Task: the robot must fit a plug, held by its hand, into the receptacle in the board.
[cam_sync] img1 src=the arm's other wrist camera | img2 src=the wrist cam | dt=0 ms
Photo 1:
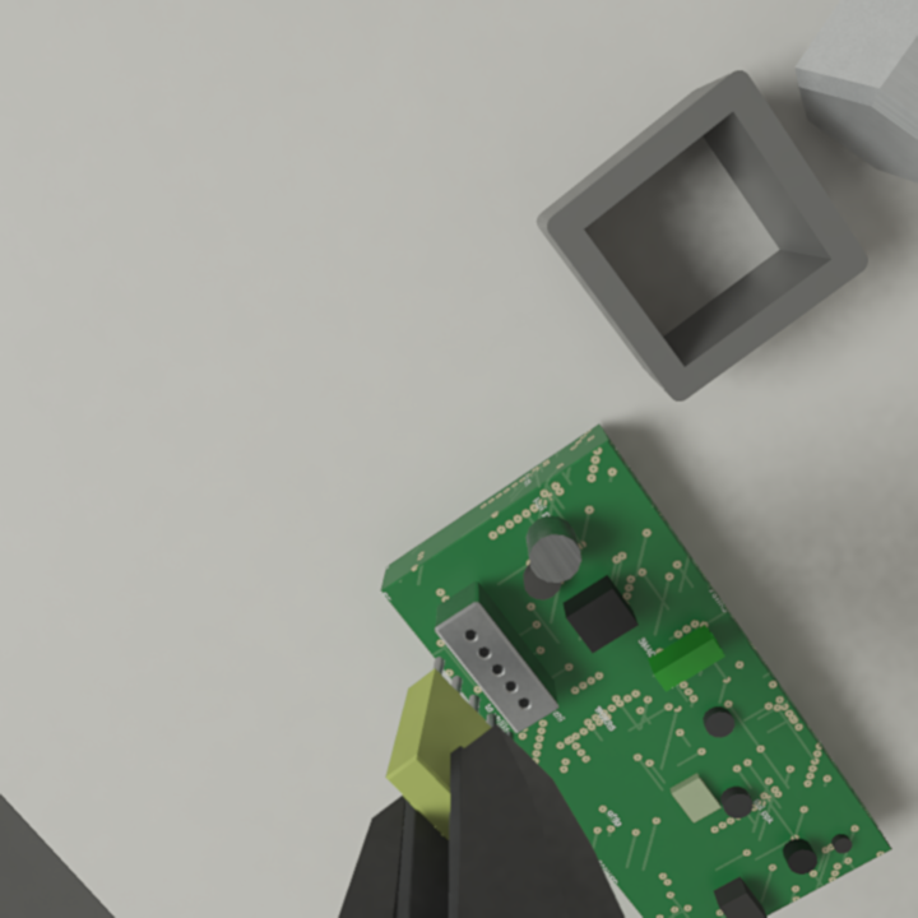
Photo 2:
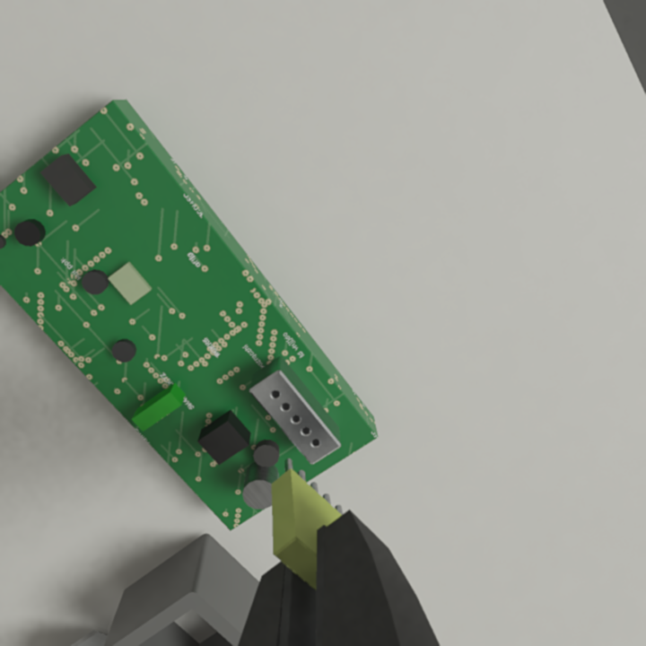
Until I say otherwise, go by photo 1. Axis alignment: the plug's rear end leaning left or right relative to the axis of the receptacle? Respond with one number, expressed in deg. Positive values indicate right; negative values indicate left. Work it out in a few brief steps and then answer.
Tip at (474, 699)
10 mm back along its center line: (469, 743)
If it were straight, that would be at (474, 743)
The difference has a component of 5.2 px left
At about 8.27 px/mm, that's 5.2 / 8.27 = 0.6 mm
Its rear end leans asin(0.6 / 10) = 3° that way, so its tip points right
Final answer: -3

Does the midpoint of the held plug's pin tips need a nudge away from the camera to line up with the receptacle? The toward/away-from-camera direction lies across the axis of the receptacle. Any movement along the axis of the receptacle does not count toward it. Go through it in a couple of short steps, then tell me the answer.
Photo 1: tip at (474, 699), receptacle at (497, 670)
Photo 2: tip at (313, 485), receptacle at (296, 419)
Let g be the gap along the axis, d the offset away from photo 1's camera, and s the offset to the right in photo 1
s ≈ -3.3 mm
In photo 1 it looks 3.6 mm out along the axis: 0.49 g + 0.87 d + 0.02 s = 3.6
In photo 2 it looks 12.0 mm out along the axis: 0.47 g - 0.88 d + 0.06 s = 12.0
Solving: g = 16.5 mm, d = -5.1 mm
Final answer: yes

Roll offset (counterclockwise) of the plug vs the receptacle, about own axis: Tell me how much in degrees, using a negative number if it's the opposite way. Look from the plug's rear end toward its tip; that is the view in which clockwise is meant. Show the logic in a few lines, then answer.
Across its tip, its midline runs from (436, 658) to (512, 739)
Matched to the receptacle, that would run from (440, 655) to (508, 742)
So it's rolled about 6° counterclockwise
Final answer: +6
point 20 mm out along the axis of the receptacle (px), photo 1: (501, 748)
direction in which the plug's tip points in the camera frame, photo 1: [0.08, -0.28, 0.96]
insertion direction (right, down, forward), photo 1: [0.02, -0.28, 0.96]
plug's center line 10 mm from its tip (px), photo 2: (318, 518)
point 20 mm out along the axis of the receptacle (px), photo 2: (294, 473)
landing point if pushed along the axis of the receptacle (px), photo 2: (312, 440)
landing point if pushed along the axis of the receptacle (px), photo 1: (474, 640)

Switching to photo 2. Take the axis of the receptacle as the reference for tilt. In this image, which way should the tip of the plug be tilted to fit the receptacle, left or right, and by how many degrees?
Right, 4 degrees

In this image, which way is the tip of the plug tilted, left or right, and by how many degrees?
Left, 4 degrees
